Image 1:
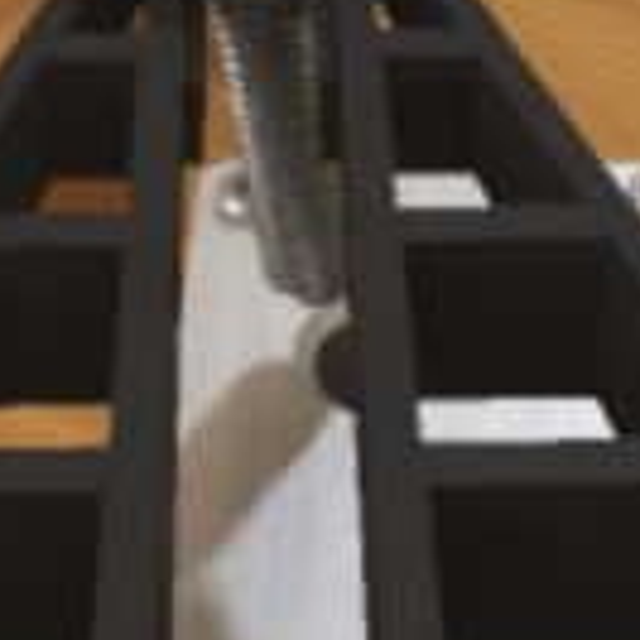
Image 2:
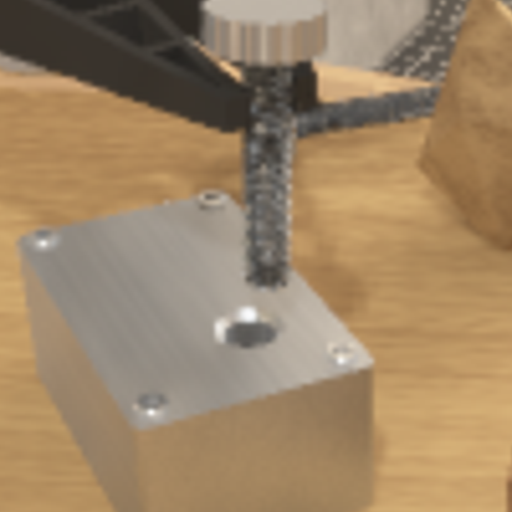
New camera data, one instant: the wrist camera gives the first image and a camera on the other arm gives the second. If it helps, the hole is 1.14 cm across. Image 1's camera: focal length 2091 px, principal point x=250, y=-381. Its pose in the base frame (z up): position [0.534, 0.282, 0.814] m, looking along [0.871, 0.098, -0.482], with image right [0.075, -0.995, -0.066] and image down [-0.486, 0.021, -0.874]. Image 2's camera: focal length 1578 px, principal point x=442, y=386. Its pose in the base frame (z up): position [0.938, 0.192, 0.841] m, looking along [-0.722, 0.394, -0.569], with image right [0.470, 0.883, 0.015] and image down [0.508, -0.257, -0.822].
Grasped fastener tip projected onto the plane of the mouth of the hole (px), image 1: x=323, y=349
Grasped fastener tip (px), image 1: x=318, y=268
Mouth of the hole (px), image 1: x=372, y=351
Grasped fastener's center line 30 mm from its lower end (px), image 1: x=275, y=23
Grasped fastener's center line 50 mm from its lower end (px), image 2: x=265, y=50
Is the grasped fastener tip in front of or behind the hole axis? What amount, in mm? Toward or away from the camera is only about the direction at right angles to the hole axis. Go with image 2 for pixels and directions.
Behind, 1.5 mm
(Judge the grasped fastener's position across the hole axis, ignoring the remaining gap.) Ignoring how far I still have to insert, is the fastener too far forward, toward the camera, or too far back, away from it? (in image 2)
It's too far back.
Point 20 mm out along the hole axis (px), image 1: x=364, y=191
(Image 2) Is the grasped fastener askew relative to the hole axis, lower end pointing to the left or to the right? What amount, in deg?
Left, 2.5 deg
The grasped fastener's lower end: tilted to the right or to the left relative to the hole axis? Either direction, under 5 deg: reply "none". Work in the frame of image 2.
none
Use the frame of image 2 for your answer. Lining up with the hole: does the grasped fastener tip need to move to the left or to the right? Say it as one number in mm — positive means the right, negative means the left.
-4.4
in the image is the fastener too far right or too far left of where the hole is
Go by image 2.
too far right
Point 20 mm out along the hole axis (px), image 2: x=243, y=245
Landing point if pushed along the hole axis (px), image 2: x=269, y=323
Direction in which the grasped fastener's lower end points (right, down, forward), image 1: [0.14, 0.85, 0.52]
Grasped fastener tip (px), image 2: x=267, y=281
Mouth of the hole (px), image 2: x=249, y=328
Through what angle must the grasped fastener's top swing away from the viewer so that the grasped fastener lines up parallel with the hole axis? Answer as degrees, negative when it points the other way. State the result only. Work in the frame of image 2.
-4.0
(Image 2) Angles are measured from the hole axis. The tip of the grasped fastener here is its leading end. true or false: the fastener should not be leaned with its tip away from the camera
false
